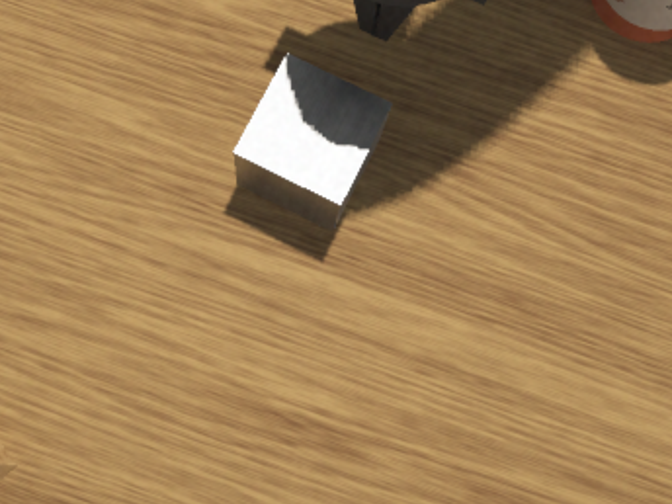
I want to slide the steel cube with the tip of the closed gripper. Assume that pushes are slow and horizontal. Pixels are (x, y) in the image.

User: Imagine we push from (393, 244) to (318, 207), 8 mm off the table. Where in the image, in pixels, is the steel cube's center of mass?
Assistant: (310, 145)

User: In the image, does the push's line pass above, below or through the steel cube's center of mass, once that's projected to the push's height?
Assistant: Below it

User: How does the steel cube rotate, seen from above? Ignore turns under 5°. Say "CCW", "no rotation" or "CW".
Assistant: CW
